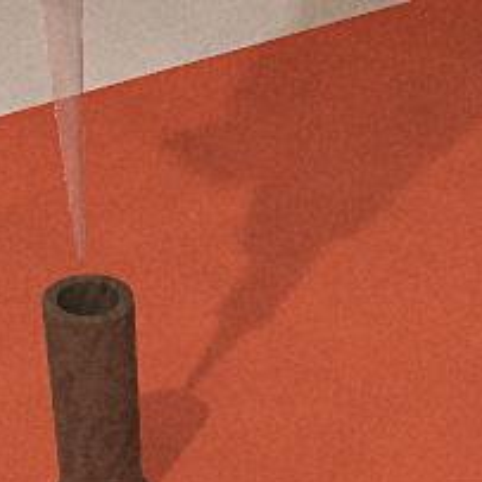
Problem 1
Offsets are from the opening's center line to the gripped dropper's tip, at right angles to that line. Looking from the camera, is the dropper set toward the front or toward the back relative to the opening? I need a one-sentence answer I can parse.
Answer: It is set toward the front.

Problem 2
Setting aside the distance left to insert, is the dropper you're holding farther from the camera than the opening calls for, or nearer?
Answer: Nearer
